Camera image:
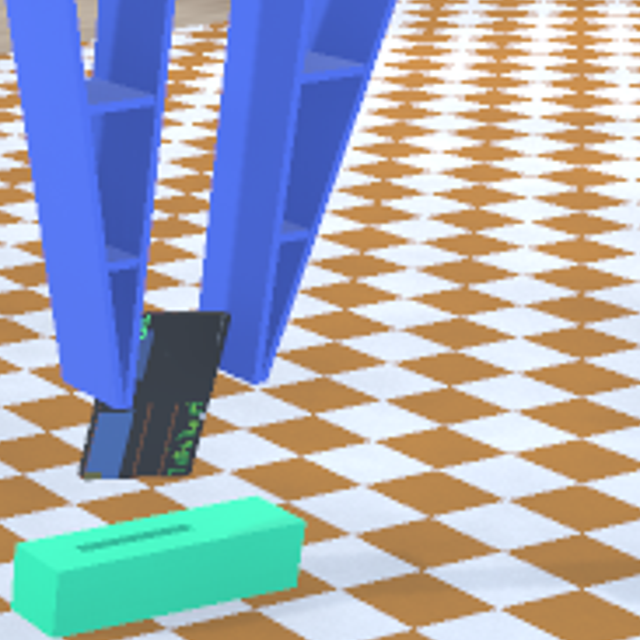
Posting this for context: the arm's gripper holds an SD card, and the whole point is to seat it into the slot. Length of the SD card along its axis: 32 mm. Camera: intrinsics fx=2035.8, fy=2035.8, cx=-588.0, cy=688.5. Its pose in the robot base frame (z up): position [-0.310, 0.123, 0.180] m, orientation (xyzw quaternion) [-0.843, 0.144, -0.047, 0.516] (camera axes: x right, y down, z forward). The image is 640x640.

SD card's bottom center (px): [134, 476]
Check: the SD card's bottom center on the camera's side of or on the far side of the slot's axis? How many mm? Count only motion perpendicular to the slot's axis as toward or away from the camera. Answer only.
Far side, 1.9 mm
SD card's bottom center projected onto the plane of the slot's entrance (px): [128, 533]
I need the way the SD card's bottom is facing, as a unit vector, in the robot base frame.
[-0.15, 0.02, -0.99]
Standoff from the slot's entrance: 11.8 mm
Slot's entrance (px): [135, 537]
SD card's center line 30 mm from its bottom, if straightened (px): [149, 324]
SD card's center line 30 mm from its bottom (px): [171, 323]
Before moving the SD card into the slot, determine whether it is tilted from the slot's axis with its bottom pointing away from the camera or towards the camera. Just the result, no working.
Towards
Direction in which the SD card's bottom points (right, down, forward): [-0.08, 0.89, 0.44]
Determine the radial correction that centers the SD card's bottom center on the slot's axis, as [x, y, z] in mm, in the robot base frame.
[0.0, -2.4, 0.0]
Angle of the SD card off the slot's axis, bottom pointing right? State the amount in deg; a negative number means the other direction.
-7
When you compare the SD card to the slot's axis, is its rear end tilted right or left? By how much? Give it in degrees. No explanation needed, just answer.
Right, 7 degrees
